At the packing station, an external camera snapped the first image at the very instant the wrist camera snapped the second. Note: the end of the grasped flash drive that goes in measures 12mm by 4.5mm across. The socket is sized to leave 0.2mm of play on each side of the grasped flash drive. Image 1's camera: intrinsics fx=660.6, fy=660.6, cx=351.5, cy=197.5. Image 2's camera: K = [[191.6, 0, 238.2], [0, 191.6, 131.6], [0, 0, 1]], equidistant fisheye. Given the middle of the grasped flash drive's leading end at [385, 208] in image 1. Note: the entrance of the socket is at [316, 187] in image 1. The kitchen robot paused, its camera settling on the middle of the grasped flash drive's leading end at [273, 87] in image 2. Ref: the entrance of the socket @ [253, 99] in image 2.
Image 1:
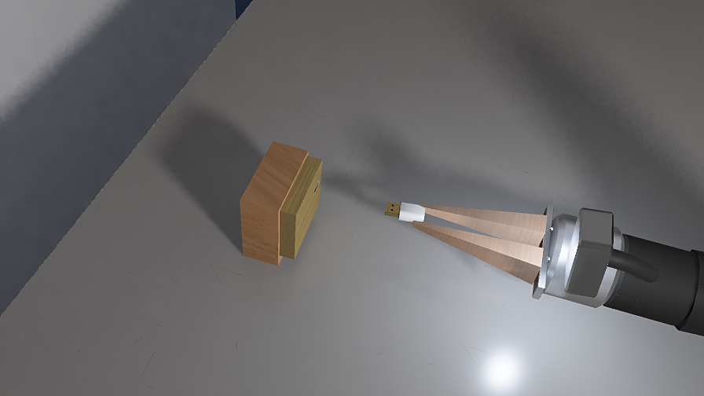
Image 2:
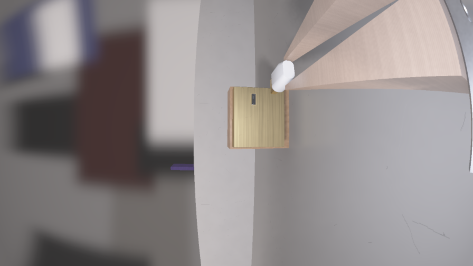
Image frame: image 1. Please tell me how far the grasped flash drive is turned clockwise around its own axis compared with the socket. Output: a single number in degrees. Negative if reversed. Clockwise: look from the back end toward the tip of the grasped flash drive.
2

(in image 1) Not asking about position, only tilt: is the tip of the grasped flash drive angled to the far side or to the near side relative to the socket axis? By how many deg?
Near side, 5°

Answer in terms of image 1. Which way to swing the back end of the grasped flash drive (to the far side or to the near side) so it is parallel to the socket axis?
Near side

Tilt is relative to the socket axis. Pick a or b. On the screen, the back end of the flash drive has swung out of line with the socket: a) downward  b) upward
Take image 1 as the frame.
b

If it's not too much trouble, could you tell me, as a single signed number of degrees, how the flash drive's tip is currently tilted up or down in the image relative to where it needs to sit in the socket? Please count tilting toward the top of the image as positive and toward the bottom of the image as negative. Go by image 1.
-6°

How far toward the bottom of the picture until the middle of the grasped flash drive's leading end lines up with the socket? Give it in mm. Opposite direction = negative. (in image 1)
-1.2
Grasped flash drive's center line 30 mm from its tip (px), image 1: [419, 214]
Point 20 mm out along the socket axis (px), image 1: [338, 193]
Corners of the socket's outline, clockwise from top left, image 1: [318, 181], [318, 184], [313, 194], [314, 190]
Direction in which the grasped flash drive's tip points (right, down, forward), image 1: [-0.99, -0.16, 0.03]
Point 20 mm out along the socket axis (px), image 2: [257, 96]
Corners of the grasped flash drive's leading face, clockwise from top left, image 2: [270, 80], [275, 80], [275, 94], [270, 94]
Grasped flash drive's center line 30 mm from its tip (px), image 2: [286, 71]
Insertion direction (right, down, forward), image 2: [-0.14, -0.01, 0.99]
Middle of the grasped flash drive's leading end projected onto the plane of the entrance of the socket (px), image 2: [255, 99]
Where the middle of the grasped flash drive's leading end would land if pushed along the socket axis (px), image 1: [316, 189]
